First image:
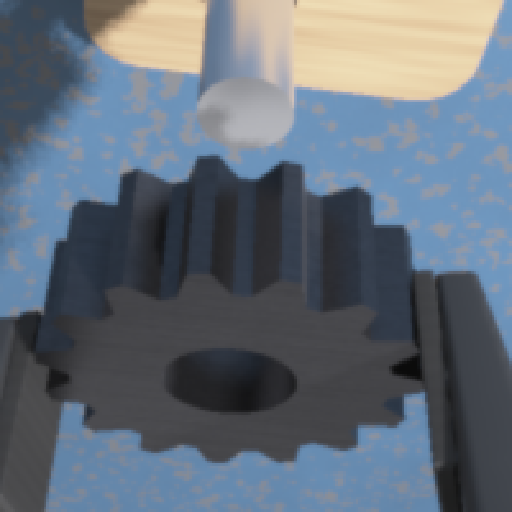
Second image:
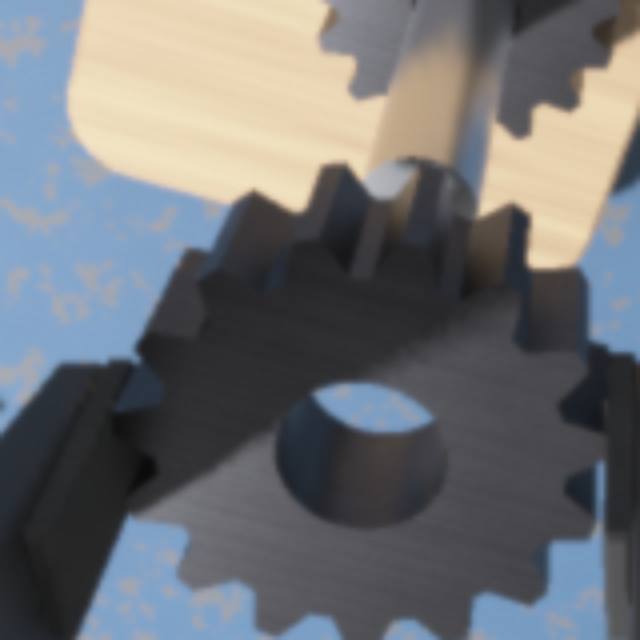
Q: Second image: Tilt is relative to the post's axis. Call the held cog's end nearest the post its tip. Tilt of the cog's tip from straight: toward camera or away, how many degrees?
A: Away, 5°

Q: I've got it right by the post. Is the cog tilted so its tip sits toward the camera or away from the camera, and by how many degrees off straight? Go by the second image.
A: Tip away from the camera, 5°

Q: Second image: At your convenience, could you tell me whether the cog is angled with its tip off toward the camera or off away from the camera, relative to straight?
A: Away
